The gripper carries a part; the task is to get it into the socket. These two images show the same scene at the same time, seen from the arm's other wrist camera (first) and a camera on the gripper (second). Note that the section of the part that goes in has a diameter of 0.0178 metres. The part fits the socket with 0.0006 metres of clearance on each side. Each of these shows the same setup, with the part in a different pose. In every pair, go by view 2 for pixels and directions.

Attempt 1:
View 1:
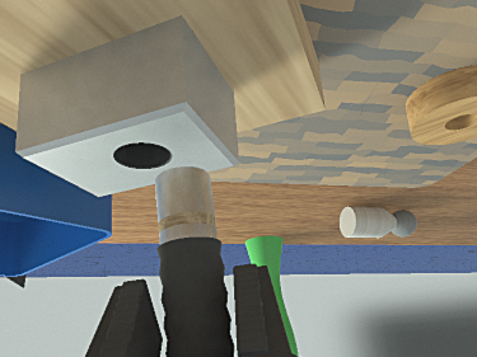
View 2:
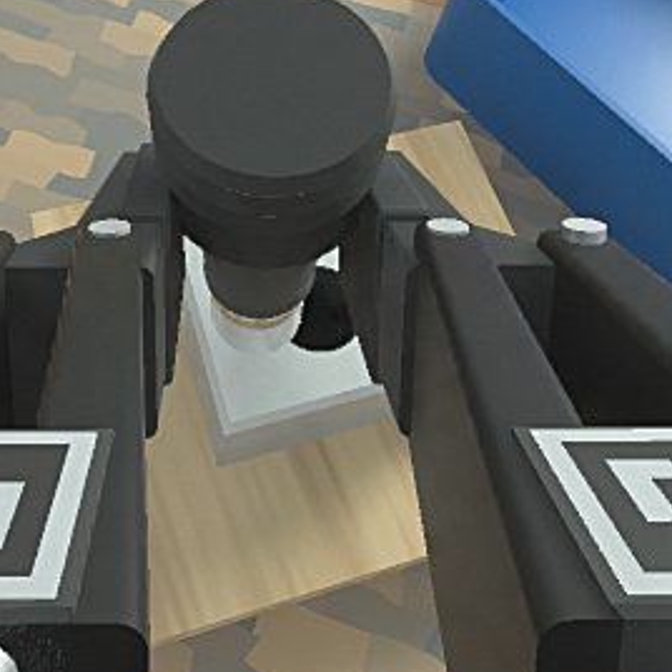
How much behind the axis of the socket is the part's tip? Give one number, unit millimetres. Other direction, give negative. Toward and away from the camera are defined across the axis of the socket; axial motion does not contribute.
-10.2

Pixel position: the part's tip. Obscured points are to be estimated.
(256, 312)

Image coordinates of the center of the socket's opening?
(317, 307)

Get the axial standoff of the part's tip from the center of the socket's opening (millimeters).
12.2 mm

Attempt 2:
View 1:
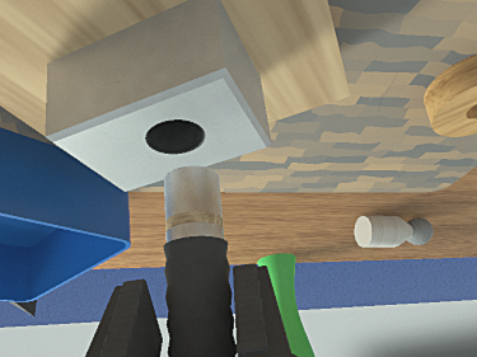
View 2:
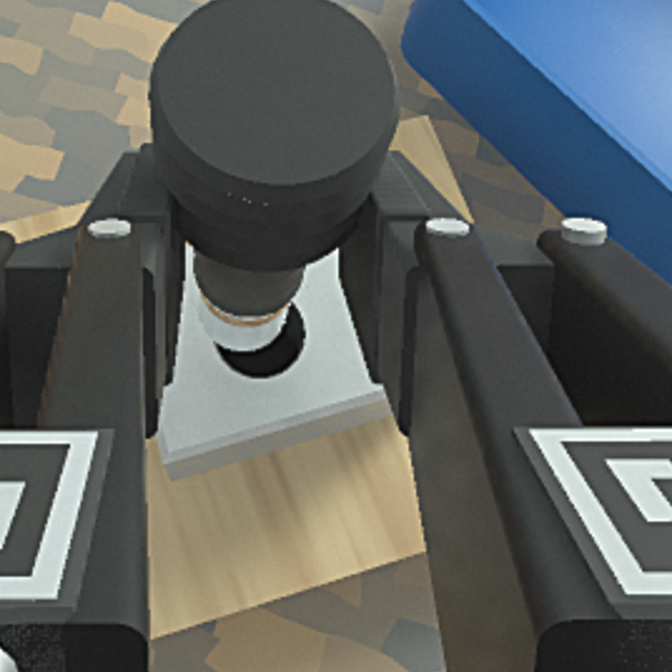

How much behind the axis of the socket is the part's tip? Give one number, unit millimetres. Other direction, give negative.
0.3

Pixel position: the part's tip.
(241, 309)

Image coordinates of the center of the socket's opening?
(259, 332)

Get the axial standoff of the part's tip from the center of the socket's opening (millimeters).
15.5 mm

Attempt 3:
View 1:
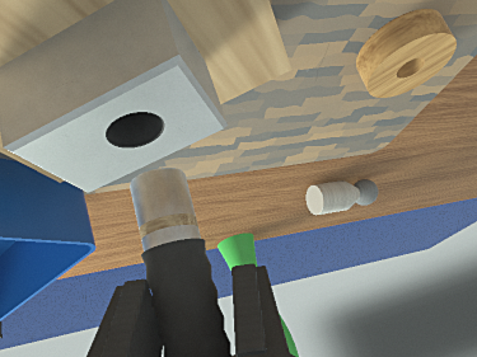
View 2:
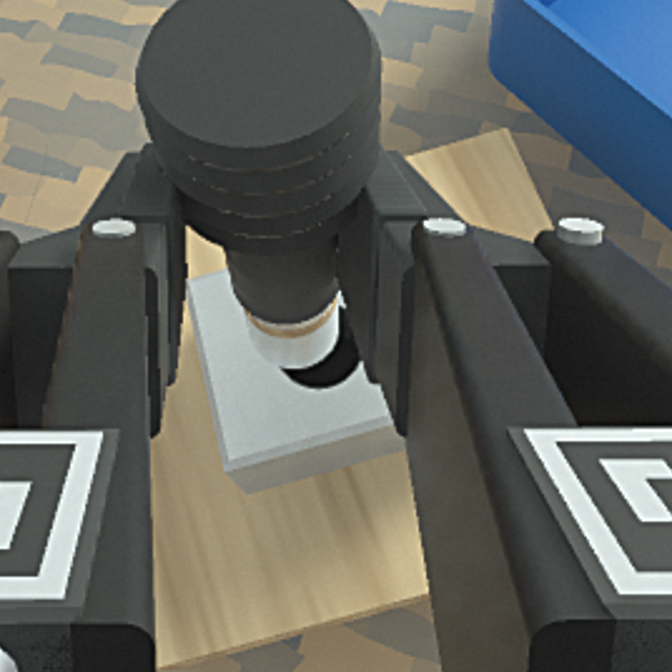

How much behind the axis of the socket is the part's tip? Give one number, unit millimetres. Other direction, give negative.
-2.2

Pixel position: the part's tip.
(293, 327)

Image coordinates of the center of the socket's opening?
(318, 343)

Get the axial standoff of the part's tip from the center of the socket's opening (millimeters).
21.4 mm

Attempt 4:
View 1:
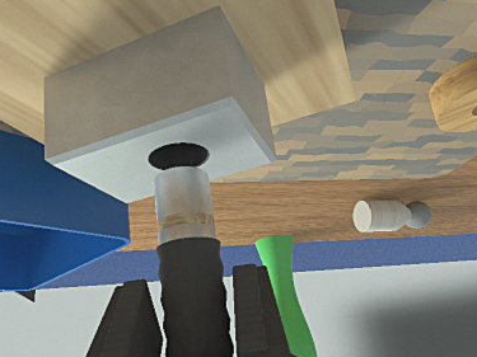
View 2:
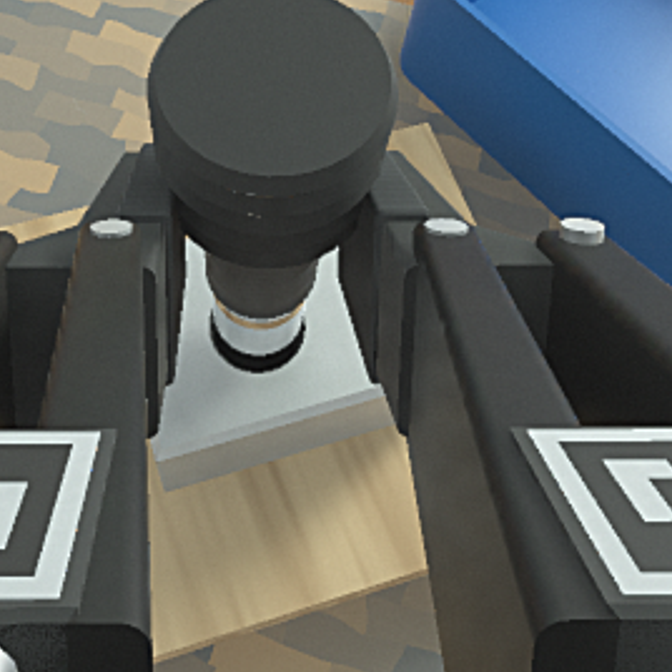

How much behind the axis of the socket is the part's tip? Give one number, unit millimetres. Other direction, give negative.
0.1

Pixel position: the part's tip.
(258, 312)

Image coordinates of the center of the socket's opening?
(257, 326)

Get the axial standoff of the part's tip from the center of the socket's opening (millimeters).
7.2 mm
